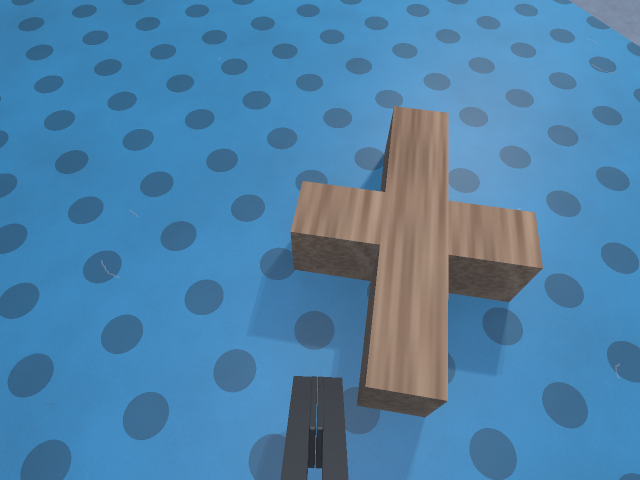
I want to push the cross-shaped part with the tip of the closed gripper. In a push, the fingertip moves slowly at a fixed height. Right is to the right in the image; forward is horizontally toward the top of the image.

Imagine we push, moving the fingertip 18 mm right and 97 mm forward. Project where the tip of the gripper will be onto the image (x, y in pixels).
(355, 186)

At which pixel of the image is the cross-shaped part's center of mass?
(407, 242)

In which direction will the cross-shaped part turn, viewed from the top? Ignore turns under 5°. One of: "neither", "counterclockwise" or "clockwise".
clockwise
